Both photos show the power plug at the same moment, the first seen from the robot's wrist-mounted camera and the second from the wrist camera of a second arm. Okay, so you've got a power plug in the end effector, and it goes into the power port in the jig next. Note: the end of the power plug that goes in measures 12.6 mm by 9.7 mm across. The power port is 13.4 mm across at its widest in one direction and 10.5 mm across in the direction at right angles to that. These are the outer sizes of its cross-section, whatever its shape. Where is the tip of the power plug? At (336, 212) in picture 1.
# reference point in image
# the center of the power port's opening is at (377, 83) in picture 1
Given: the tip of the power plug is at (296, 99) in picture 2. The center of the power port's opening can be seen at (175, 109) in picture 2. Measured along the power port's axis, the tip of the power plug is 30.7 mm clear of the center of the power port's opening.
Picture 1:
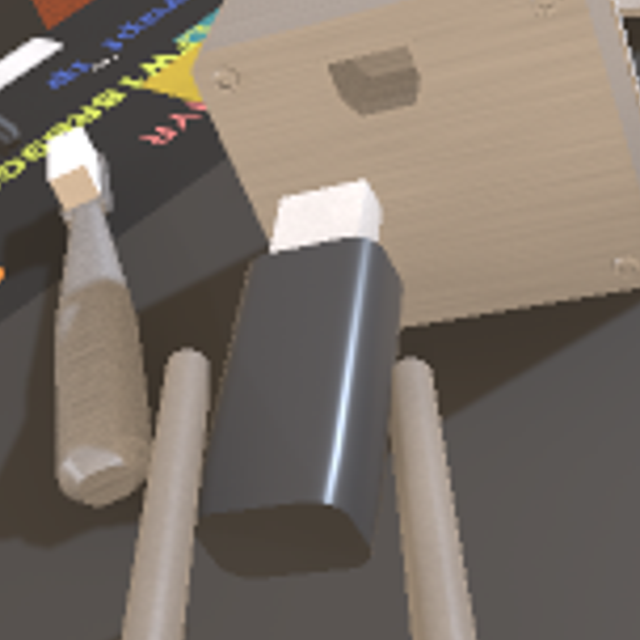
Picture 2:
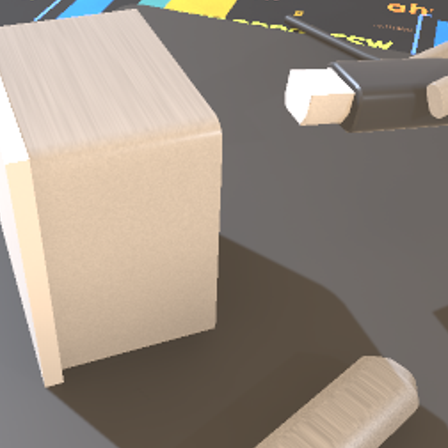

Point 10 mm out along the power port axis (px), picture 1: (369, 117)
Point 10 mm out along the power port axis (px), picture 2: (215, 102)
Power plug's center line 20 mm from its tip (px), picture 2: (365, 95)
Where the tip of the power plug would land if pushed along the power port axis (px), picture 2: (179, 120)
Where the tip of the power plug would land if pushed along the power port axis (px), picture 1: (364, 95)
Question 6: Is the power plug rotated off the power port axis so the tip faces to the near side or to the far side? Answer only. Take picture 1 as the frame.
Near side
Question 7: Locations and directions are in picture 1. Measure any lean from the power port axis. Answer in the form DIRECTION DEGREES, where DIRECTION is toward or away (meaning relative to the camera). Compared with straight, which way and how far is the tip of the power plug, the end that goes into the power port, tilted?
toward 6
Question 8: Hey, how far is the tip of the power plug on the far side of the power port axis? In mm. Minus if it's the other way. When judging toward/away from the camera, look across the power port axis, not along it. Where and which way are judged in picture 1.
+3
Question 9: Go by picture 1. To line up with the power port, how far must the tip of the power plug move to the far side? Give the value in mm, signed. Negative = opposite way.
-3
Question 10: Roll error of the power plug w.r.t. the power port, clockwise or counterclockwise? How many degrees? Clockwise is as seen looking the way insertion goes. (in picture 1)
2° counterclockwise
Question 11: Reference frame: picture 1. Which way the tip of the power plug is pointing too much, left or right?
It points too much to the left.
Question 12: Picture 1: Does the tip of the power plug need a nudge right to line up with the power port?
Yes
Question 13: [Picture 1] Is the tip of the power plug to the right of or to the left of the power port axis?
Left
